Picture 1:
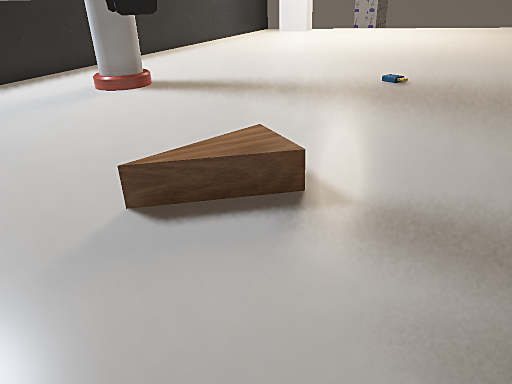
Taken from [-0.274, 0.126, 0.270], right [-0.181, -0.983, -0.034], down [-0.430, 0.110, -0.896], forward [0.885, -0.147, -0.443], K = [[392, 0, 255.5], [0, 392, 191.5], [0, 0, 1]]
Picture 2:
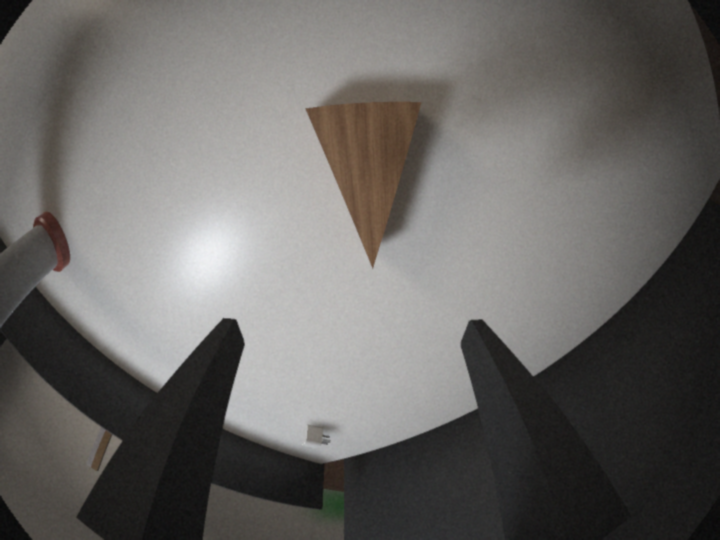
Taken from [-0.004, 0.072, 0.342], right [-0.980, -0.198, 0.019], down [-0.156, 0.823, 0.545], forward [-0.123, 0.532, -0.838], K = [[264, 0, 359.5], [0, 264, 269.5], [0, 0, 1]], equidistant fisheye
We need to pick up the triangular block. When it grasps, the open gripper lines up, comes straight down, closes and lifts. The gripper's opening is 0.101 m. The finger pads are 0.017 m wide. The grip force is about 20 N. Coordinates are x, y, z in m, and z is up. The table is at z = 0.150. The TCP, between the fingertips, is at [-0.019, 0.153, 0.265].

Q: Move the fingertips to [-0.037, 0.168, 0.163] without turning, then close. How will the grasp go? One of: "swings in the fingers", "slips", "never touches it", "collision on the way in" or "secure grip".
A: secure grip
